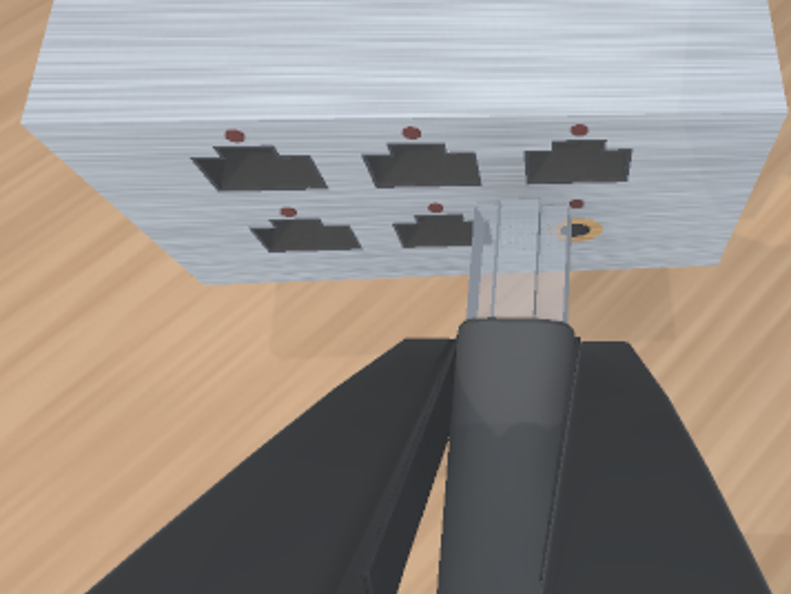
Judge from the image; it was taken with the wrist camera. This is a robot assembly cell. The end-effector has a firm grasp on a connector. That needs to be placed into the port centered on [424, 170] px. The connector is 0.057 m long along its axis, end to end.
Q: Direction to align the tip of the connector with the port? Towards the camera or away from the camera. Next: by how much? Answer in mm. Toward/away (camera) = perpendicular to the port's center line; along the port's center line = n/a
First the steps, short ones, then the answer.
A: Tip at [525, 211], port at [424, 170]
Gap along the axis ≈ 3.3 mm
Pushed straight in, it lands at [524, 189]
Its miss has a component of 16.8 px away from the camera
Scale that way ≈ 3.91 px/mm
Offset = 16.8 / 3.91 = 4.3 mm
Answer: towards, 4.3 mm
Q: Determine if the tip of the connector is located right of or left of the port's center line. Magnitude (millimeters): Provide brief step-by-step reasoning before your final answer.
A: Tip at [525, 211], port at [424, 170]
Gap along the axis ≈ 3.3 mm
Pushed straight in, it lands at [524, 189]
Its miss has a component of 100.4 px right
Scale that way ≈ 8.09 px/mm
Offset = 100.4 / 8.09 = 12.4 mm
Answer: right, 12.4 mm
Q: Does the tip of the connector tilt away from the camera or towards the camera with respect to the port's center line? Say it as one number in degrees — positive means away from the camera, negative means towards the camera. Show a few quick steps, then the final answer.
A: If it were straight, the connector would be seen about 63° from end-on
It's seen about 71° from end-on
Its tail end leans 71 - 63 = 8° away from the camera, so its tip points towards the camera
Answer: -8
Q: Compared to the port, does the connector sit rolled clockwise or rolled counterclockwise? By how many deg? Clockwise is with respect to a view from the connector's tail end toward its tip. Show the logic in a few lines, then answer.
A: Across its tip, its midline runs from [480, 210] to [570, 212]
Matched to the port, that would run from [479, 209] to [570, 214]
So it's rolled about 5° counterclockwise
Answer: counterclockwise, 5°
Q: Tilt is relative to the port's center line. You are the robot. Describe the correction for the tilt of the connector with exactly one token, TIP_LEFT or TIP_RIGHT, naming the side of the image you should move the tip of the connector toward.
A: TIP_LEFT
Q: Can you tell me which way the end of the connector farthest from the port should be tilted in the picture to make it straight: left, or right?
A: Right
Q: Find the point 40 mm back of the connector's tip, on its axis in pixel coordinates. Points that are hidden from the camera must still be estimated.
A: [505, 540]
